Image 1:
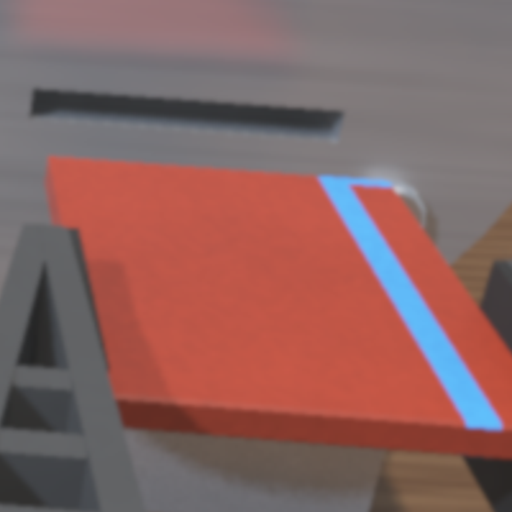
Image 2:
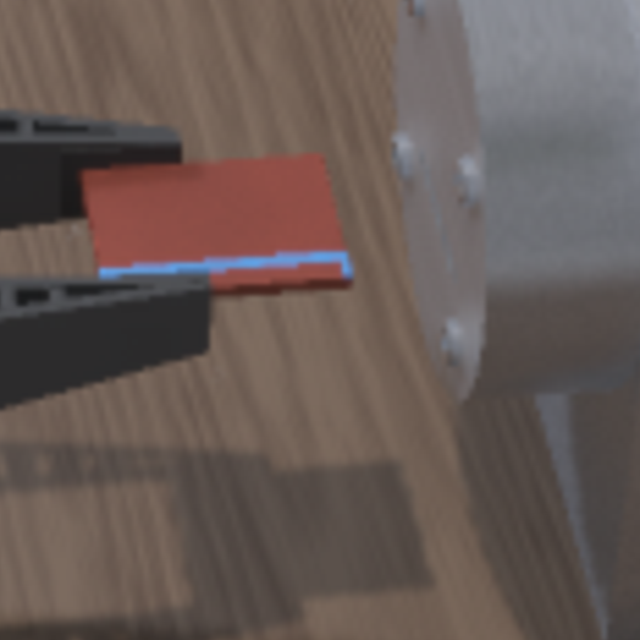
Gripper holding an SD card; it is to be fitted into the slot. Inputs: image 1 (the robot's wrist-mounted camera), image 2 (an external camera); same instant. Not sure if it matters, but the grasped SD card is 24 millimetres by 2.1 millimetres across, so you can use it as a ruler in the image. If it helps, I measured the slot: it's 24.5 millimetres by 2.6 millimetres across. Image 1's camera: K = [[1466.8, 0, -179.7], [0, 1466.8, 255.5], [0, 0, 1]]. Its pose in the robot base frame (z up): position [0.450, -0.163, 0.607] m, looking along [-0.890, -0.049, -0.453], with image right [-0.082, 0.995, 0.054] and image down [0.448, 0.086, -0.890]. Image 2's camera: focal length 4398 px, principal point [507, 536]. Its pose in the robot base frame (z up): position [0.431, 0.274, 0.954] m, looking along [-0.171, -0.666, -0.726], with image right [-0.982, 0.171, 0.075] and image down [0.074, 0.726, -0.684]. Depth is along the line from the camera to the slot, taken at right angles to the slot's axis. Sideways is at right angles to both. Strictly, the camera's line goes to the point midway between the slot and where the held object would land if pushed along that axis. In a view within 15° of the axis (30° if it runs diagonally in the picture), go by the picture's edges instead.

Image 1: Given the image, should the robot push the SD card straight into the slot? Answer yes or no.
Yes. It's lined up and straight, so guide it straight in.
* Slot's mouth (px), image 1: [185, 115]
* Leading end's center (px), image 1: [214, 181]
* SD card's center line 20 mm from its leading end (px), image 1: [275, 317]
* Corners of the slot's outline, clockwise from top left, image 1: [32, 88], [345, 111], [338, 141], [29, 119]
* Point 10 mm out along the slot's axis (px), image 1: [207, 164]
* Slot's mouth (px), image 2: [437, 213]
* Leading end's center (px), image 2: [337, 219]
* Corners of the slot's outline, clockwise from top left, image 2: [421, 143], [455, 269], [453, 284], [419, 158]
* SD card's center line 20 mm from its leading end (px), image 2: [184, 231]
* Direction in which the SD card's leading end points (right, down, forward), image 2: [0.98, -0.09, 0.19]
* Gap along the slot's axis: 13 mm
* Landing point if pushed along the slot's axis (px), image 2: [437, 212]
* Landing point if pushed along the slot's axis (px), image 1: [185, 113]
